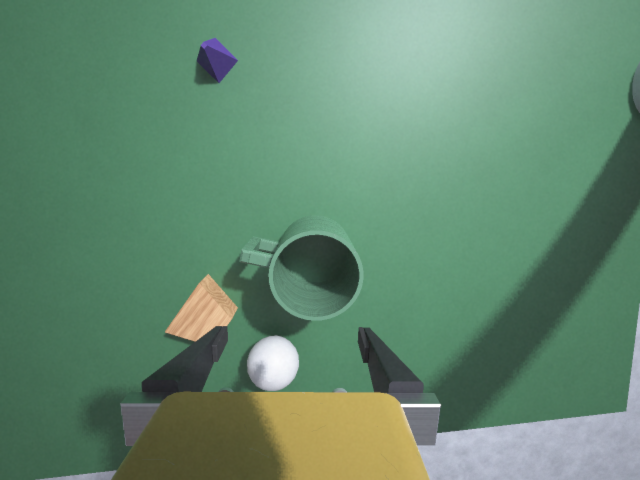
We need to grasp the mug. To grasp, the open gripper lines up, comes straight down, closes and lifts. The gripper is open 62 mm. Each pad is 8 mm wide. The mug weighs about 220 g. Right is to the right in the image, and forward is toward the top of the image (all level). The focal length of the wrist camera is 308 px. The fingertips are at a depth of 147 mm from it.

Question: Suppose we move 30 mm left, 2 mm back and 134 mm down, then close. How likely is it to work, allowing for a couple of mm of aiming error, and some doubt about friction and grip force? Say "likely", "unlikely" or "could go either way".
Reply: likely

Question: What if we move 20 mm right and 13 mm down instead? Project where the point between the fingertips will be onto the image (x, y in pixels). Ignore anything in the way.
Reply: (333, 320)

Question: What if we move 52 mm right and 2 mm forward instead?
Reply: (401, 329)

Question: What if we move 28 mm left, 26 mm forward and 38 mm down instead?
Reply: (248, 260)

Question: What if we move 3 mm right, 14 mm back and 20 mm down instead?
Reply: (301, 337)
